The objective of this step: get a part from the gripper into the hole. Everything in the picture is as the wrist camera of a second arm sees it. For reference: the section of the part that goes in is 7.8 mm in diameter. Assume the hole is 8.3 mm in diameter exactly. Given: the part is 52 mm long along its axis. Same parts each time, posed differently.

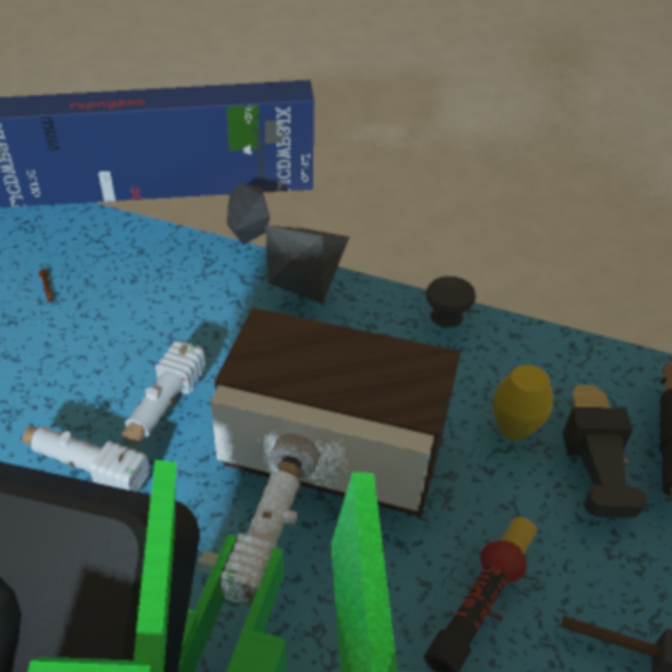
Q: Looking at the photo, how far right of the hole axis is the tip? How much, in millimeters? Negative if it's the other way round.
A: 0.0
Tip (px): (289, 468)
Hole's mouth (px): (292, 462)
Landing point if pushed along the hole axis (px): (292, 462)

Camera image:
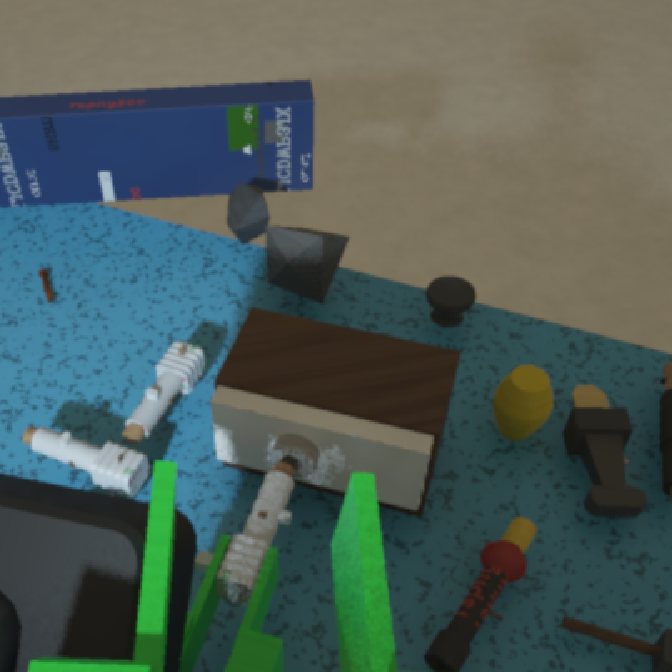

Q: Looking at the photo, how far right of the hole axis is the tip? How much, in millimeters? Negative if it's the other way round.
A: -1.6
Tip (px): (284, 468)
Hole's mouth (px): (292, 462)
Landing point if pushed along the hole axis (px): (287, 462)

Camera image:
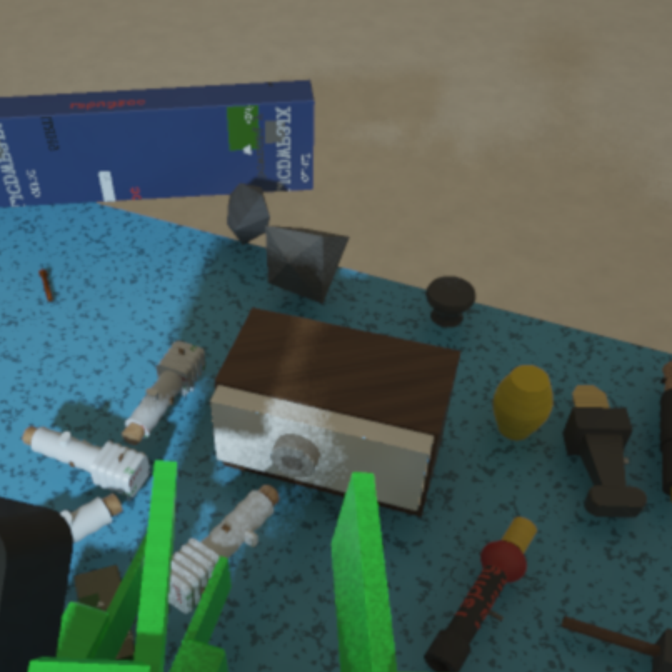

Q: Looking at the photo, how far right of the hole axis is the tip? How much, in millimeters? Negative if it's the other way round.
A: -2.9
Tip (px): (270, 493)
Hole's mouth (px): (292, 462)
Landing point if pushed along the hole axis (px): (282, 464)

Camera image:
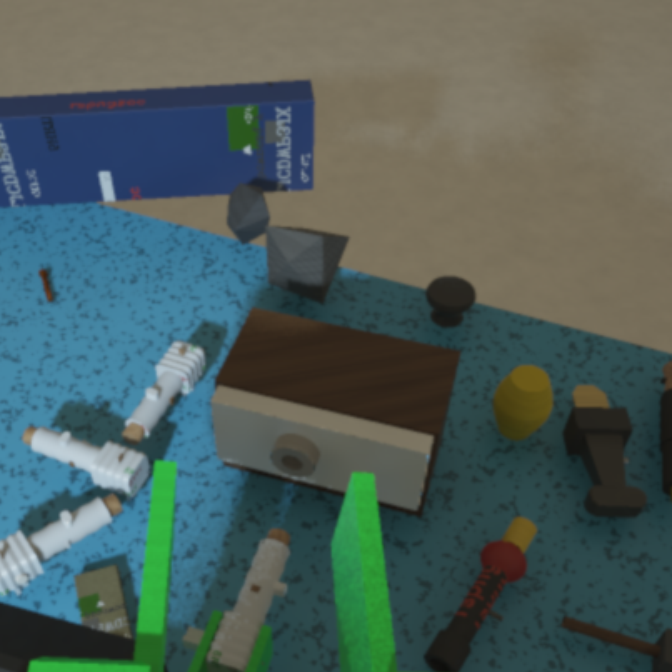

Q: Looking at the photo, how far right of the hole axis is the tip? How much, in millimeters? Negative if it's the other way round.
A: 5.3
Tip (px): (280, 534)
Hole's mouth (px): (292, 462)
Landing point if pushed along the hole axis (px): (304, 471)

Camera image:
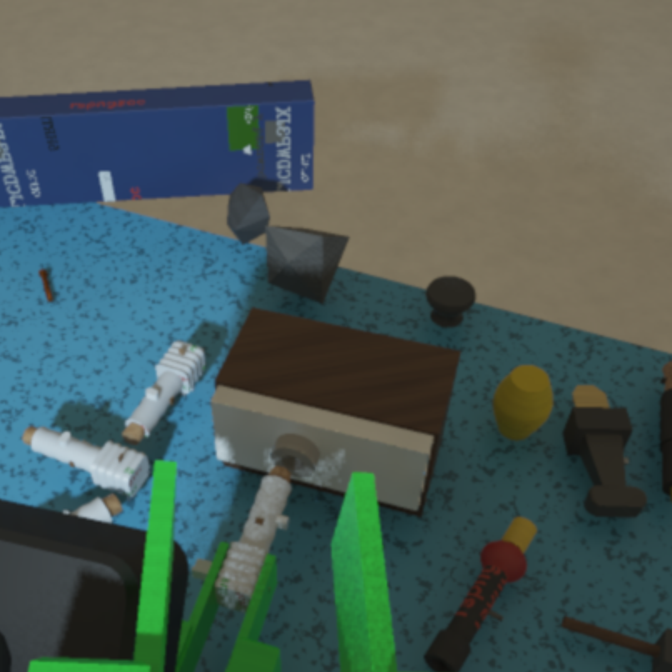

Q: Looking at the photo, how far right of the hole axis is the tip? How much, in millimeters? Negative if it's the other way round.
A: -2.3
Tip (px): (281, 472)
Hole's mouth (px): (292, 462)
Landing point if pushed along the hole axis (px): (285, 462)

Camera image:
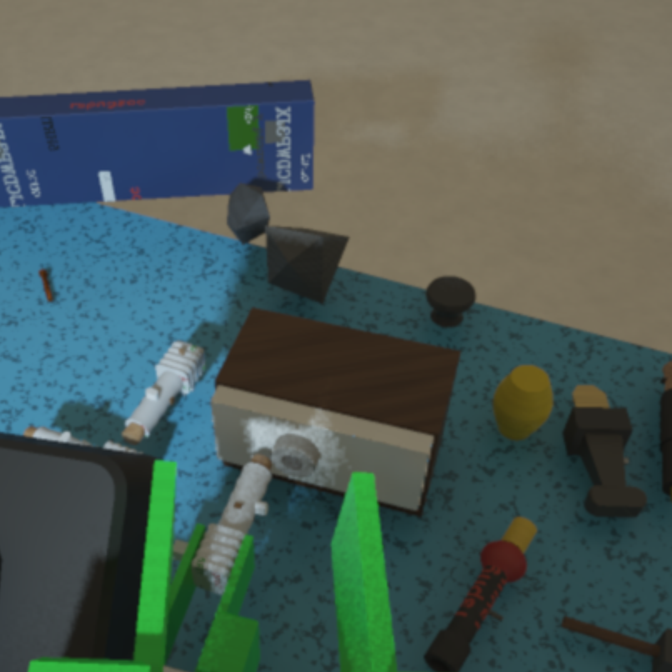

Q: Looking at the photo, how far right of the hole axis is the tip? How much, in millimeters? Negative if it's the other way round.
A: -10.3
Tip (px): (262, 461)
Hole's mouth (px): (292, 462)
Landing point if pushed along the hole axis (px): (263, 459)

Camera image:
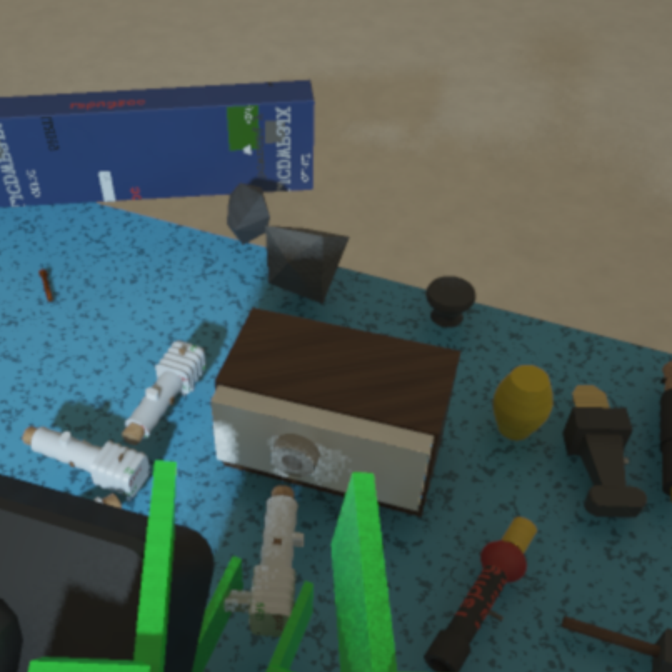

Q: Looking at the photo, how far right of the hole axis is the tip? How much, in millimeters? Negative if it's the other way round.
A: 1.0
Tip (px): (283, 492)
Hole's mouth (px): (292, 462)
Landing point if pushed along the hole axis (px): (293, 465)

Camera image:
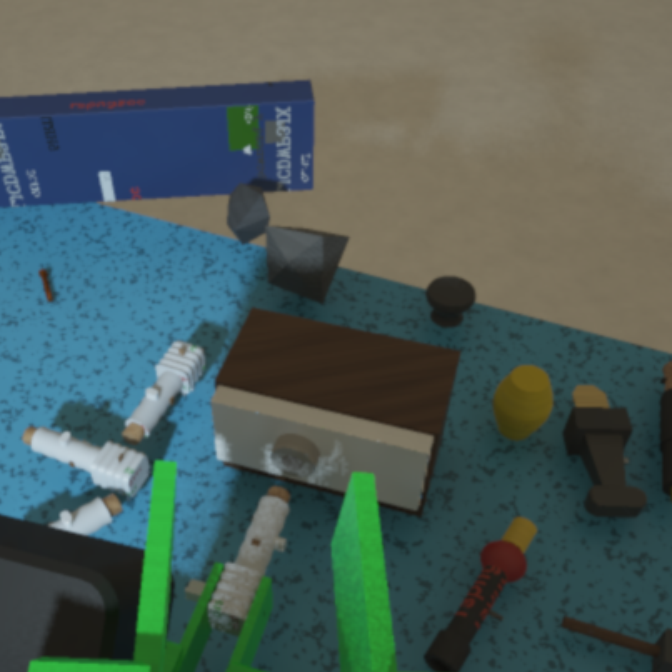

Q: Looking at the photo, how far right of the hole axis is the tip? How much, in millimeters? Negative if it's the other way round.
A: -0.1
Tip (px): (279, 493)
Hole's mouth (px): (292, 462)
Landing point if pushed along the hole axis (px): (291, 462)
